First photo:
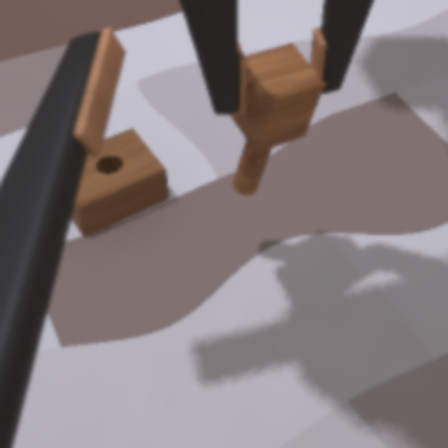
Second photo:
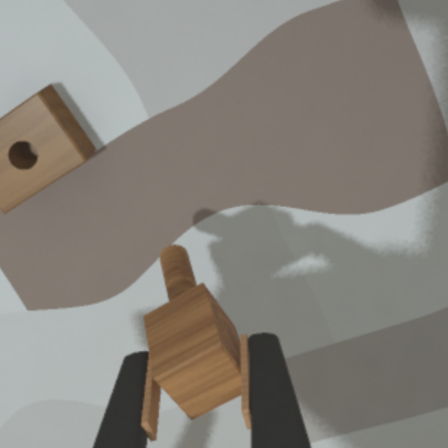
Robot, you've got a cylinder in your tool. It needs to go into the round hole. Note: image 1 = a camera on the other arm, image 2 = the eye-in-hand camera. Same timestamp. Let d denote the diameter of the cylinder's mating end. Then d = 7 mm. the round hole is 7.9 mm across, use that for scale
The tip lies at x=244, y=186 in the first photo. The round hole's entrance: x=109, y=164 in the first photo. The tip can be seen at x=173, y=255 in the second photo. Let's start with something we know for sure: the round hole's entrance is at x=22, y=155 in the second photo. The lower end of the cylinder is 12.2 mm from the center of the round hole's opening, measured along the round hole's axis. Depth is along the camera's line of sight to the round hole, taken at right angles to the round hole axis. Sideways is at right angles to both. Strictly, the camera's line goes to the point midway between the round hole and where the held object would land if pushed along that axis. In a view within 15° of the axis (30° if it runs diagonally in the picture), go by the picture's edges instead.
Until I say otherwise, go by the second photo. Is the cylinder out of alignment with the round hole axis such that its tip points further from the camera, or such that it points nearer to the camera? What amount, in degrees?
nearer, 1 deg
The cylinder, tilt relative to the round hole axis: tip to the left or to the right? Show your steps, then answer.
Tip at x=173, y=255
30 mm back along its center line: x=193, y=332
If it were straight, that would be at x=161, y=315
The difference has a component of 36.5 px to the right
At about 4.83 px/mm, that's 36.5 / 4.83 = 7.6 mm
Its tail end leans asin(7.6 / 30) = 15° that way, so its tip points to the left
Answer: left
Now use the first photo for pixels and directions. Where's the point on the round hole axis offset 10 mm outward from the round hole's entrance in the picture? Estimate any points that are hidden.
x=105, y=139
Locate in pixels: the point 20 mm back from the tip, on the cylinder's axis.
x=260, y=139
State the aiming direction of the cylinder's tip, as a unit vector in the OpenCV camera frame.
[-0.24, 0.66, 0.71]
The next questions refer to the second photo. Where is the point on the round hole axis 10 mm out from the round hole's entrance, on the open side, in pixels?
x=11, y=166
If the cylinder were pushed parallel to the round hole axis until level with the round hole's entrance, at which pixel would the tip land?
x=177, y=236
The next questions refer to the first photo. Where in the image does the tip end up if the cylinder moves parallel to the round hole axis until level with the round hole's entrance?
x=245, y=218
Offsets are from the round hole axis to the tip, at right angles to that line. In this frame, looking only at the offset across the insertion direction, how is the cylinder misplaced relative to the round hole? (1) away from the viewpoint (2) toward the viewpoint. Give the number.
2
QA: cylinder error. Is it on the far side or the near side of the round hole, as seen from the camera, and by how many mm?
Near side, 26.2 mm
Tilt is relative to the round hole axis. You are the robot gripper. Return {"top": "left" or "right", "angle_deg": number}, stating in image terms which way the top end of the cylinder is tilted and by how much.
{"top": "right", "angle_deg": 11}
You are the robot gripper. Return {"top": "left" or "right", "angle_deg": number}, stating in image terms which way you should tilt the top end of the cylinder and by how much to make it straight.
{"top": "left", "angle_deg": 11}
